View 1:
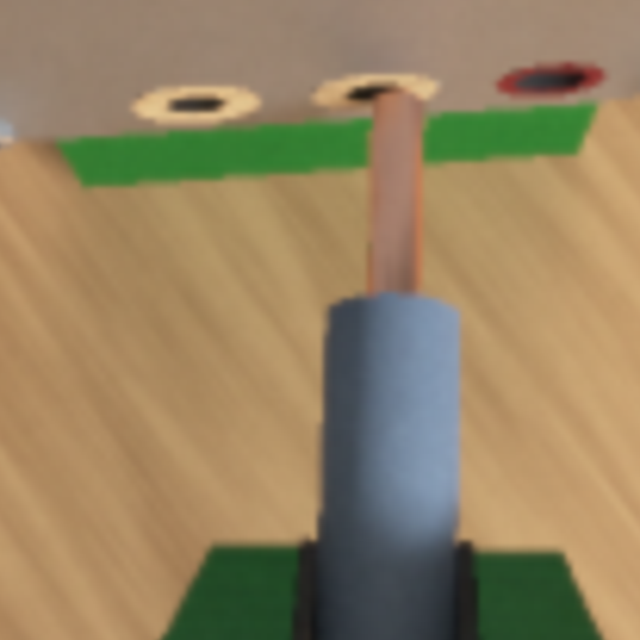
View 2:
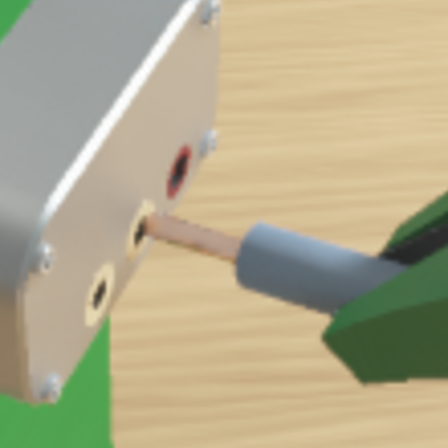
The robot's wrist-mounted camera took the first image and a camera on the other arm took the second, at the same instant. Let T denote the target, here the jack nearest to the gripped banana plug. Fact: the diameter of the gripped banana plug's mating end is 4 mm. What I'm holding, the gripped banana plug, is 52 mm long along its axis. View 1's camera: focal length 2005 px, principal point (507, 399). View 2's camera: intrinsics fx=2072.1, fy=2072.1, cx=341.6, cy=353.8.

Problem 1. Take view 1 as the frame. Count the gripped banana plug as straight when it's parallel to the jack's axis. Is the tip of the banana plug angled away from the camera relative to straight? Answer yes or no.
yes

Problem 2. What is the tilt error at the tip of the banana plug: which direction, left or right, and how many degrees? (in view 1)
Right, 5.7°

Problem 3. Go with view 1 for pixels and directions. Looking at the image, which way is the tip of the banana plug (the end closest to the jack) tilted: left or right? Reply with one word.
right
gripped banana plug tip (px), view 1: (398, 95)
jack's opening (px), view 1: (375, 92)
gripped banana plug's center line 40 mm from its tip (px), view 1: (386, 610)
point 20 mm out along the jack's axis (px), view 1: (396, 349)
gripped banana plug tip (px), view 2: (147, 223)
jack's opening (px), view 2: (140, 231)
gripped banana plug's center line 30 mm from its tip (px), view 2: (325, 278)
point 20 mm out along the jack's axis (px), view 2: (264, 274)
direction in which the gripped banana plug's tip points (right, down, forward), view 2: [-0.88, -0.29, 0.38]
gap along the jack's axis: 0.4 mm
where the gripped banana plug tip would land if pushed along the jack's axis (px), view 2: (145, 222)
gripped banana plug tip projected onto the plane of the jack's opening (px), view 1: (398, 89)

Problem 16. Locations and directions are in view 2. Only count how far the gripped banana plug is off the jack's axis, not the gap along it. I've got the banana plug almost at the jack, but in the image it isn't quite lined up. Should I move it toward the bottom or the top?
bottom

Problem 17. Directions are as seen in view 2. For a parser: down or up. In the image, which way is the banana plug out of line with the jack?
up
